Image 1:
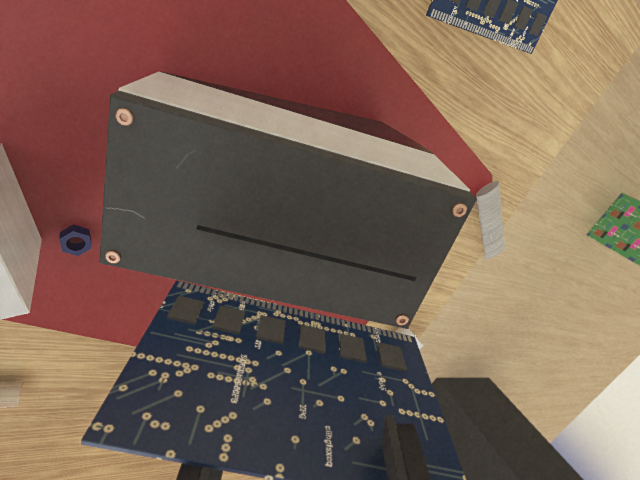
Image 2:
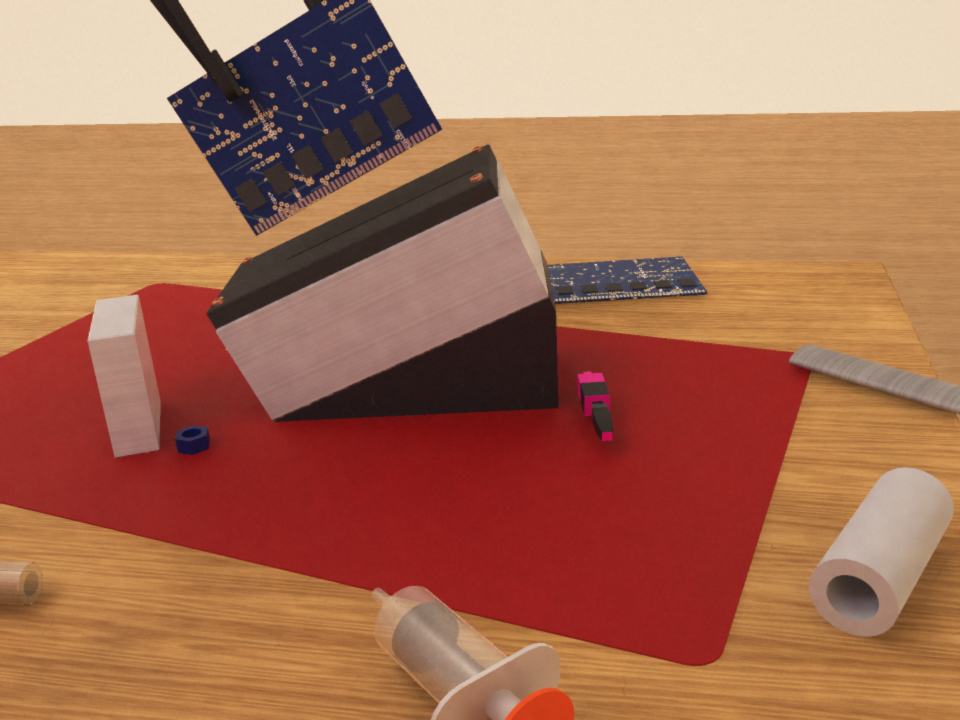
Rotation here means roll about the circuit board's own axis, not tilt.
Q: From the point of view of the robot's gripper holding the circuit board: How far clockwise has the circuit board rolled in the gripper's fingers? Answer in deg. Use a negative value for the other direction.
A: 16
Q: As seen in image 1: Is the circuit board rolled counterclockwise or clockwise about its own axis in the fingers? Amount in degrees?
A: clockwise, 16°
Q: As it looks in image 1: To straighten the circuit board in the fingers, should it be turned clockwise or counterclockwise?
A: counterclockwise
